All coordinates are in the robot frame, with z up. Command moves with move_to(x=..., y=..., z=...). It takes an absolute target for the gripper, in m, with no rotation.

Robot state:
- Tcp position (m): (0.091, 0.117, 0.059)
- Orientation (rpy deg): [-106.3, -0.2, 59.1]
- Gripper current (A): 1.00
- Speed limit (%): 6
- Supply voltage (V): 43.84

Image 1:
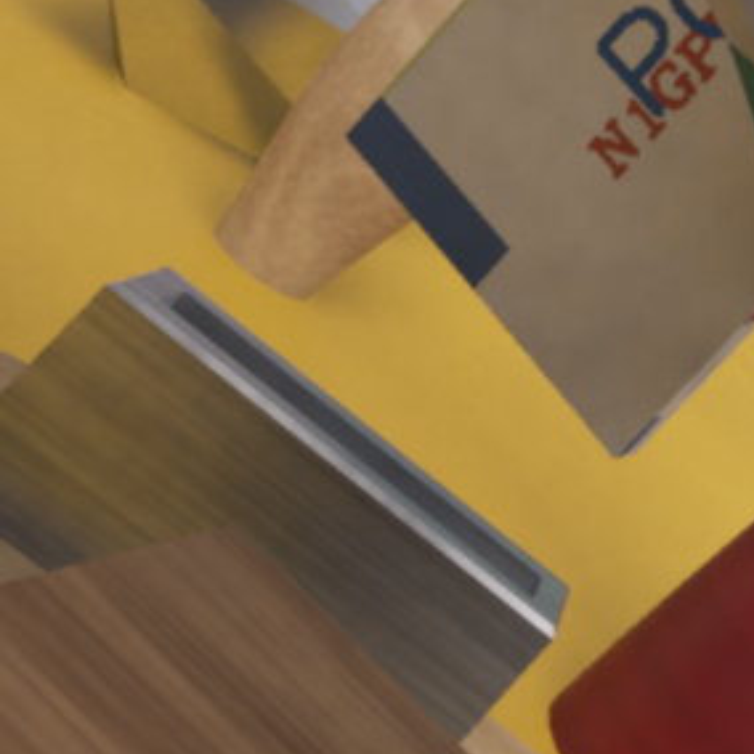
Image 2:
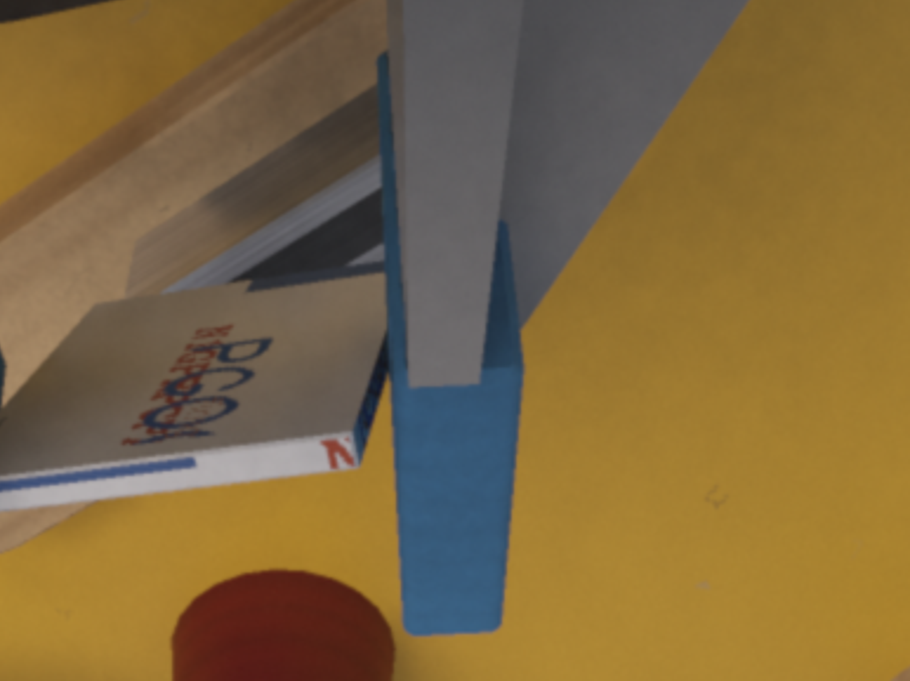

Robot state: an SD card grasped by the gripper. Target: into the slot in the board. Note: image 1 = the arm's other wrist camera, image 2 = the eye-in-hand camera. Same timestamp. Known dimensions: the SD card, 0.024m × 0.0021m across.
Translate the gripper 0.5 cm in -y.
move_to(x=0.091, y=0.112, z=0.059)
